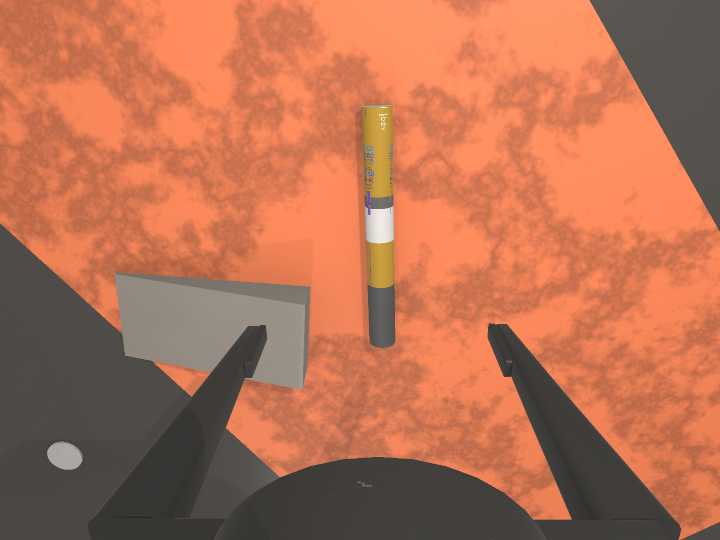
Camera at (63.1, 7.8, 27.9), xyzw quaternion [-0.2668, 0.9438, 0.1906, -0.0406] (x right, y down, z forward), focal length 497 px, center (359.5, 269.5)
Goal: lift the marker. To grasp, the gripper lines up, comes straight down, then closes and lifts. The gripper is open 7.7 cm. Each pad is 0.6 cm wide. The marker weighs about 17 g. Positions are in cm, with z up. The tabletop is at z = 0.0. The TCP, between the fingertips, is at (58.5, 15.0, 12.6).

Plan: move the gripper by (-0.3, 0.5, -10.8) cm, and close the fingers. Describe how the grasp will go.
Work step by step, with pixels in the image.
Open fingertips: (306, 245) and (445, 243)
Their height above the table: 1.8 cm
Way in: clear.
Between the pads: nothing. They close 0.2 cm short of it.
Answer: The fingers miss it, and close on air.
